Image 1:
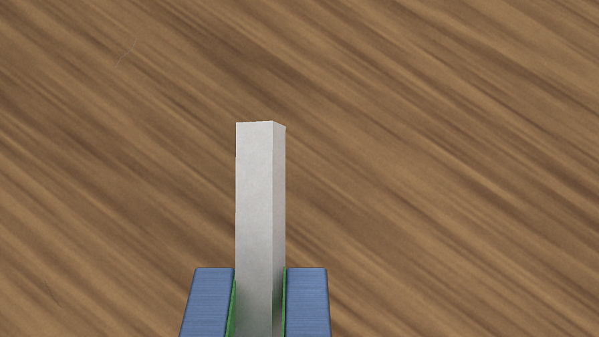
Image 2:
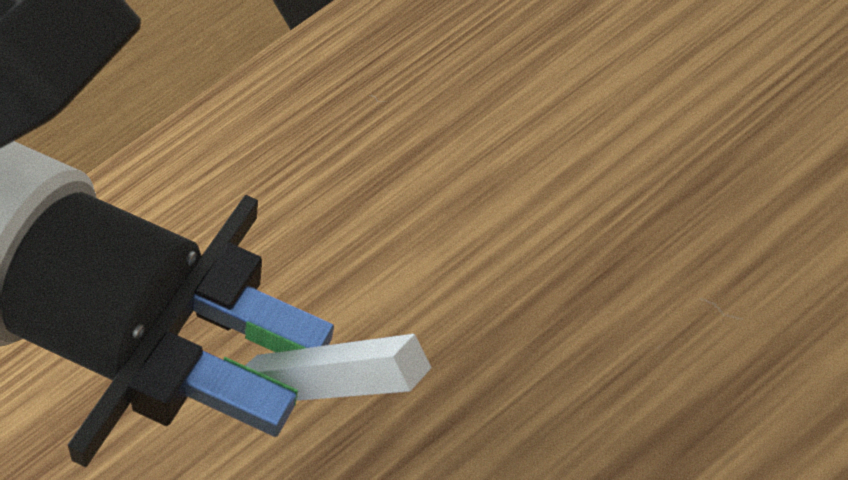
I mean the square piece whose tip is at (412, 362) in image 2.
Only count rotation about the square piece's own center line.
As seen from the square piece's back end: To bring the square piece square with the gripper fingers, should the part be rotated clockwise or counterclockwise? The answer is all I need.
clockwise
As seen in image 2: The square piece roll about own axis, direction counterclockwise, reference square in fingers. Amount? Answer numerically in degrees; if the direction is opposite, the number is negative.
-17
